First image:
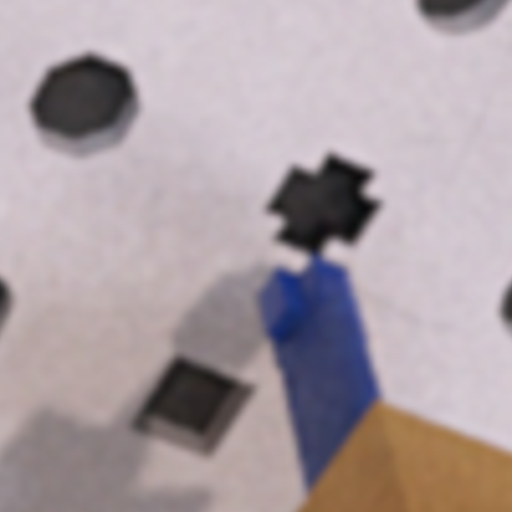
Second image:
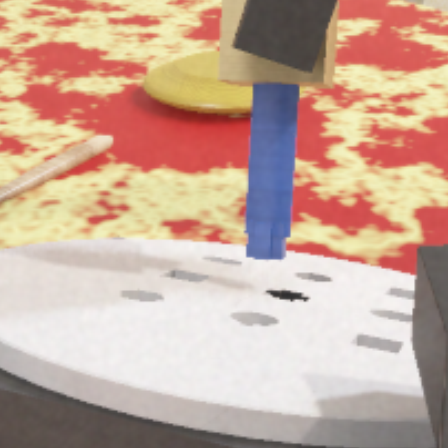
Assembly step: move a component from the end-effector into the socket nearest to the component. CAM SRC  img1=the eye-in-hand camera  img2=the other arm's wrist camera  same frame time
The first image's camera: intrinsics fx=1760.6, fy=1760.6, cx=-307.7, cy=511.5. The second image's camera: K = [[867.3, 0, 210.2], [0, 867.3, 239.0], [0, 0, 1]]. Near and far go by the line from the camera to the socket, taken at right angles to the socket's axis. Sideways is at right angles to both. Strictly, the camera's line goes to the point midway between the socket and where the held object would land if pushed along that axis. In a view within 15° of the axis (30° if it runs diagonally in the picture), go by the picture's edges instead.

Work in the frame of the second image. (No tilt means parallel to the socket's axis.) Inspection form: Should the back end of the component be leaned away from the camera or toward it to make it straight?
The back end should be leaned 4° toward the camera.
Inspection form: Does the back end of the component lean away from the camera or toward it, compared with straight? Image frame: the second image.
The back end leans 4° away from the camera.
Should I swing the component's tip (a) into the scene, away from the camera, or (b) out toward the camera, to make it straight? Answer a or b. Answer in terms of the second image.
a
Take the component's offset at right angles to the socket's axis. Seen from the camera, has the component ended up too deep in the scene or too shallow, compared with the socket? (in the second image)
Too deep
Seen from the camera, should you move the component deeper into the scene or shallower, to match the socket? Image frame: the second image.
Shallower
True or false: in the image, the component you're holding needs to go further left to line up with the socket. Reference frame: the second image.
False
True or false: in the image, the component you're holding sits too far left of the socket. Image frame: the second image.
True
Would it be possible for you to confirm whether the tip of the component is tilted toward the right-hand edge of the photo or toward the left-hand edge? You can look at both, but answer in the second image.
It is tilted toward the right-hand edge.
